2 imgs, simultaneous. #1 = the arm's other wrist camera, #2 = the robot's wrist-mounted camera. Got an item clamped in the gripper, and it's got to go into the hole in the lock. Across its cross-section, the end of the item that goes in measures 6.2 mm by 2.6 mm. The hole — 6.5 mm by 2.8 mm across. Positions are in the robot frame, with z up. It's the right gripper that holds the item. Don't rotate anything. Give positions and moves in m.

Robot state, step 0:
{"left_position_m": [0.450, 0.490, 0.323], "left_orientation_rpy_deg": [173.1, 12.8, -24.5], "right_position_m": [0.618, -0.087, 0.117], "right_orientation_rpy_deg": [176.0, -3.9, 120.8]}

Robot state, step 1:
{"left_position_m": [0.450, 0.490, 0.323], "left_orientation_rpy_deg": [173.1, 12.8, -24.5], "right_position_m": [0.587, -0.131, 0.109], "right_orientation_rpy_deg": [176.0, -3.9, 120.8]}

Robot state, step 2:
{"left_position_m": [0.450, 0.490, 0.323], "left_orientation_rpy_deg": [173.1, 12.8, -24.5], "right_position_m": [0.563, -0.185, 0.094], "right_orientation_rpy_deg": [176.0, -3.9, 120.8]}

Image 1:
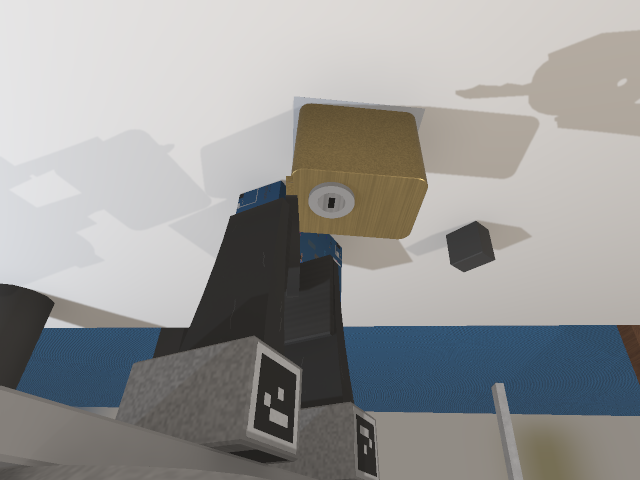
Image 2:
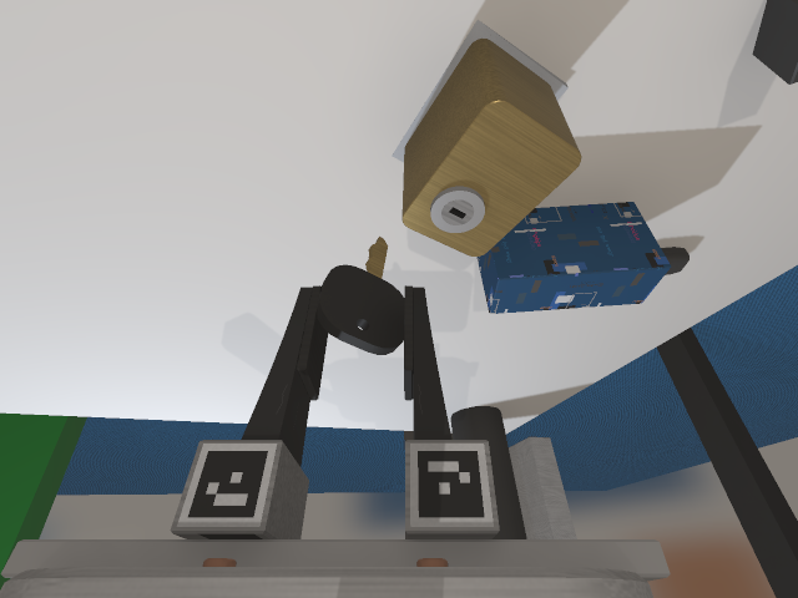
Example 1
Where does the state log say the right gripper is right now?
[0.563, -0.185, 0.094]
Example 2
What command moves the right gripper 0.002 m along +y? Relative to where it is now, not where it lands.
[0.000, 0.002, 0.000]
